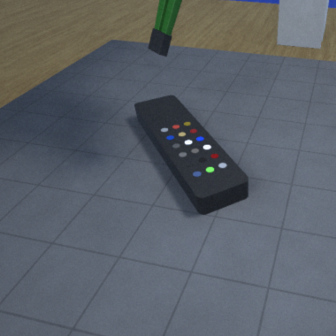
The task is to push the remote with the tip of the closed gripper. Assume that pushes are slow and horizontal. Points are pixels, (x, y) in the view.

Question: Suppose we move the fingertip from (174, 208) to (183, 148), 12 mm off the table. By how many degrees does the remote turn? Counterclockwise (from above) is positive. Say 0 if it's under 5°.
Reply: 11
